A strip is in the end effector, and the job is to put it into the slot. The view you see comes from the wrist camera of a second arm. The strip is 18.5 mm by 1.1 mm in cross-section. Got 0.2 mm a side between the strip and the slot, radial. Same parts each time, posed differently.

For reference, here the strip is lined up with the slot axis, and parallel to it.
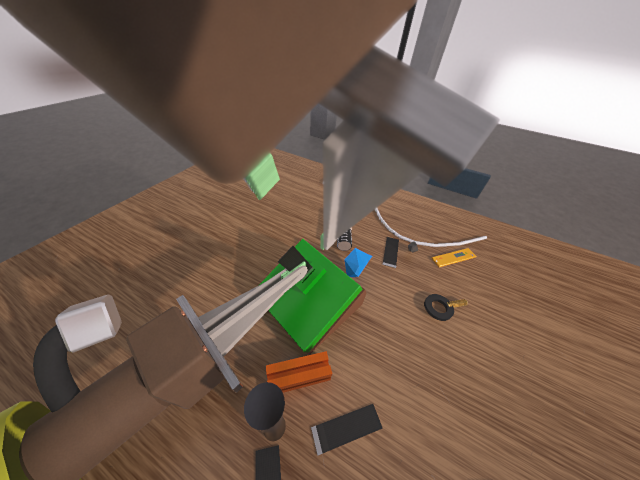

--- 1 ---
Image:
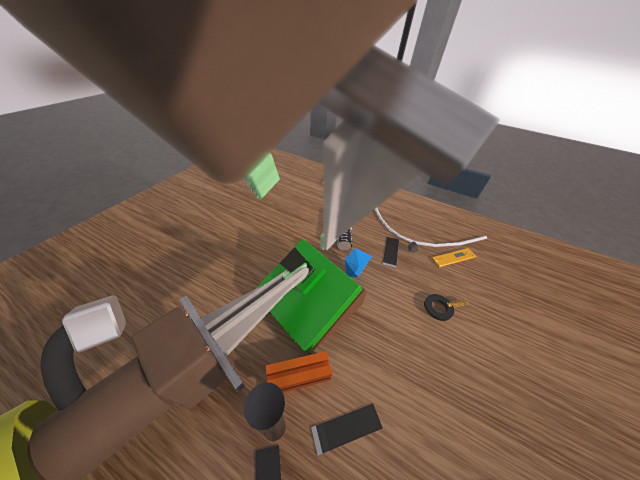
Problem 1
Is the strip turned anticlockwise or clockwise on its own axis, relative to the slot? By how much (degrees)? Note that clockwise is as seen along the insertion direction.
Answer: 0°
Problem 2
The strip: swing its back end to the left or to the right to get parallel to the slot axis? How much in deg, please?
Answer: 0°
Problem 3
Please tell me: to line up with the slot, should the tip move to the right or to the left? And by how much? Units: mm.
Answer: 0 mm
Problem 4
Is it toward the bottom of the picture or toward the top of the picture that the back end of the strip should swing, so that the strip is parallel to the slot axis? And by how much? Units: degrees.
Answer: 0°
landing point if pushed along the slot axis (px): (308, 275)

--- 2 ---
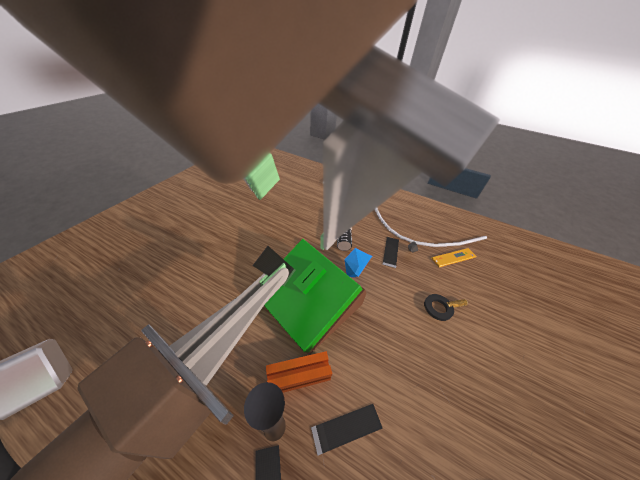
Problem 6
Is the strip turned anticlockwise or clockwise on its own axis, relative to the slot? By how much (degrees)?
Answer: anticlockwise, 9°
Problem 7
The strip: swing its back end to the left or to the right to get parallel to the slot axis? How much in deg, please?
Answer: 0°
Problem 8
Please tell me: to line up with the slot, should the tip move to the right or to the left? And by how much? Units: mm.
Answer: right, 11 mm
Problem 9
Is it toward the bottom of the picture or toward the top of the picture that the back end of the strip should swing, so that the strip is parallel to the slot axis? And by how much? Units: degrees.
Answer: 0°
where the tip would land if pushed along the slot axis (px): (298, 284)

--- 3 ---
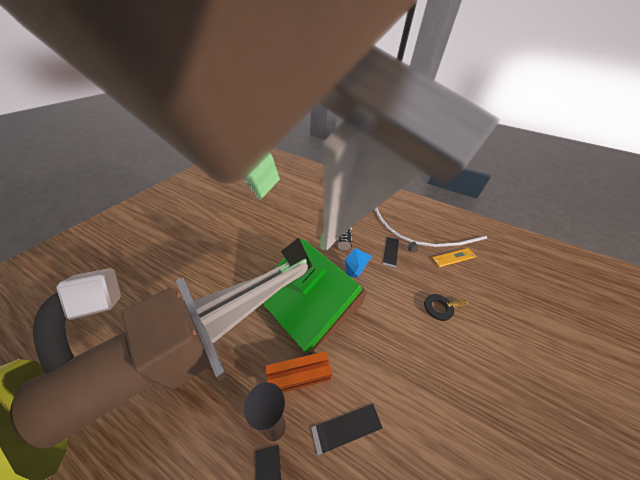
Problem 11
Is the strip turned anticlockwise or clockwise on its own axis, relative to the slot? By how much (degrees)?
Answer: clockwise, 6°
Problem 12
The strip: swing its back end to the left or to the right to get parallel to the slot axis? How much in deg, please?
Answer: left, 5°
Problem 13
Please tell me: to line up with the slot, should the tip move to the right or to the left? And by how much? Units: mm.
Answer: 0 mm
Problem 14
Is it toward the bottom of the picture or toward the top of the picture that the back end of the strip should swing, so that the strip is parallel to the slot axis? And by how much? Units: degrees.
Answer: down, 6°
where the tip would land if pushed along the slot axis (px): (308, 275)

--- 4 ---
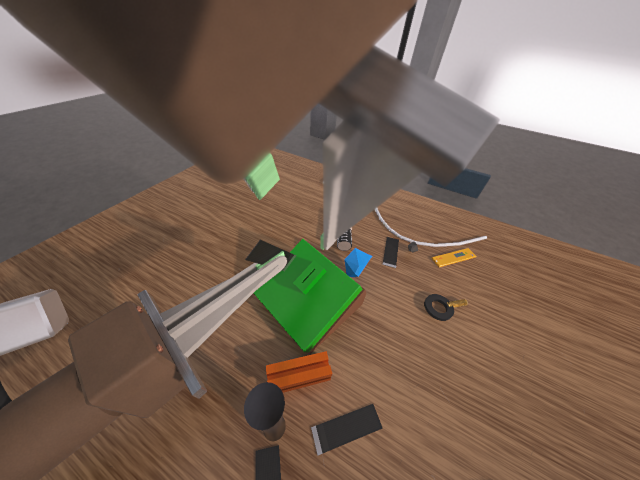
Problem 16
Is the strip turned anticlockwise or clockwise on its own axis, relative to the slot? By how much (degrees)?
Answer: anticlockwise, 1°
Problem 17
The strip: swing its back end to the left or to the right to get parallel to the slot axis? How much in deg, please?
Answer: right, 6°
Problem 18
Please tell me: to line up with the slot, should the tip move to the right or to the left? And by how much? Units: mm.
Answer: right, 8 mm
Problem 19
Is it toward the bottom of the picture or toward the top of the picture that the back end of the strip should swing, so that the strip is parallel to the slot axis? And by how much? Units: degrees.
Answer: up, 9°
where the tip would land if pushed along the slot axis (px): (301, 273)

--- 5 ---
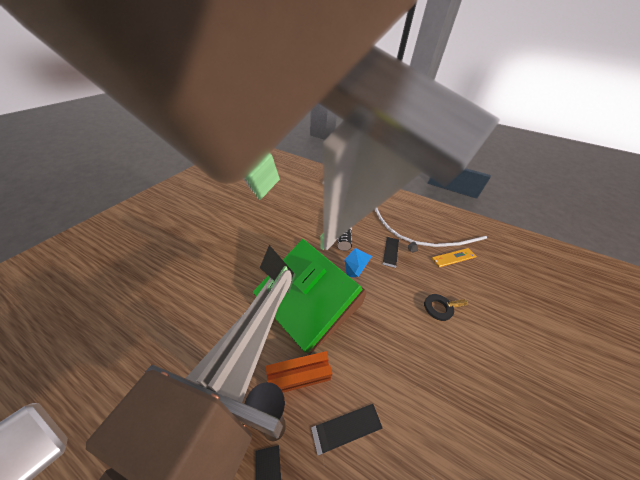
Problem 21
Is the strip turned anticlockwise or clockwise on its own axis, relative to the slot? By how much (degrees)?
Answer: anticlockwise, 29°
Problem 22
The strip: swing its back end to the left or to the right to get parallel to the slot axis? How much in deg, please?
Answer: left, 1°
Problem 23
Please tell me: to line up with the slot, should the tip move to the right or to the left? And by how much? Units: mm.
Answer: right, 7 mm
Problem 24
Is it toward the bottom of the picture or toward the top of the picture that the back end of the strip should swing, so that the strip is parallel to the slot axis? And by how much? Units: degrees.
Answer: down, 4°
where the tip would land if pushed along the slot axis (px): (301, 291)

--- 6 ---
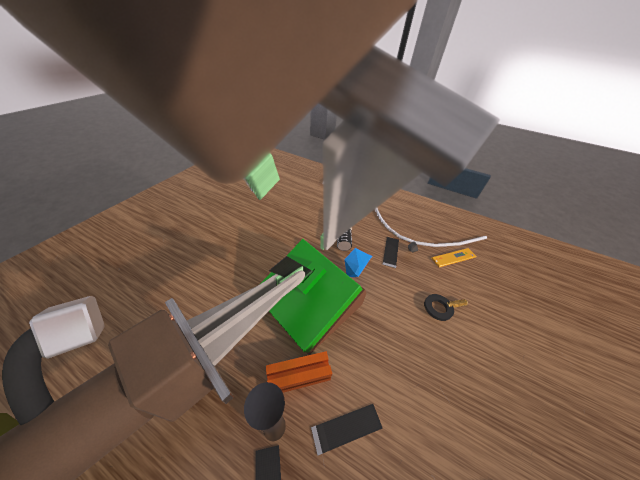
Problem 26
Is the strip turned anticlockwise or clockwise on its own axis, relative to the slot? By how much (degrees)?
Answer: clockwise, 12°
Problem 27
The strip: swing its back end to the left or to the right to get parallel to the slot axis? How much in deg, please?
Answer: right, 4°
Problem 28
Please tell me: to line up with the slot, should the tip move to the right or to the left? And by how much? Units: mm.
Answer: 0 mm
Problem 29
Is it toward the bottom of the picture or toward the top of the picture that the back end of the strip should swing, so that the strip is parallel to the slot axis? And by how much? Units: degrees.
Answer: up, 6°
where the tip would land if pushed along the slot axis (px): (308, 279)
